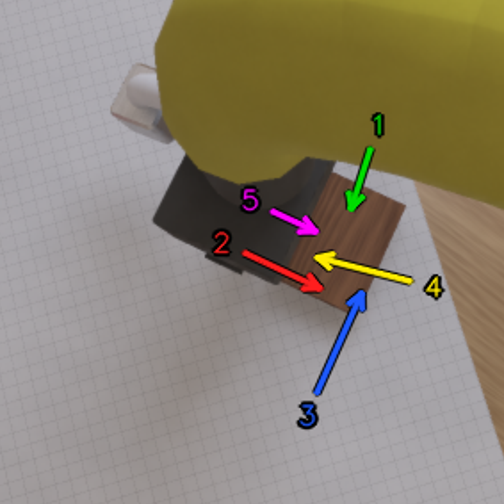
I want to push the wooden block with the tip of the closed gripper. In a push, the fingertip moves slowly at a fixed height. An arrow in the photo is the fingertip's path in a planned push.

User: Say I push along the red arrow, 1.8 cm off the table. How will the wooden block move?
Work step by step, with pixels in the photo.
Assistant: The push goes from [244, 253] to [319, 288].
In the photo, it goes mostly right.
The center of mass is at [339, 243].
The push's line passes below the center of mass.
Pushing right, below the center of mass, turns it counterclockwise.
Answer: It slides, and turns counterclockwise by about 35° (seen from above).
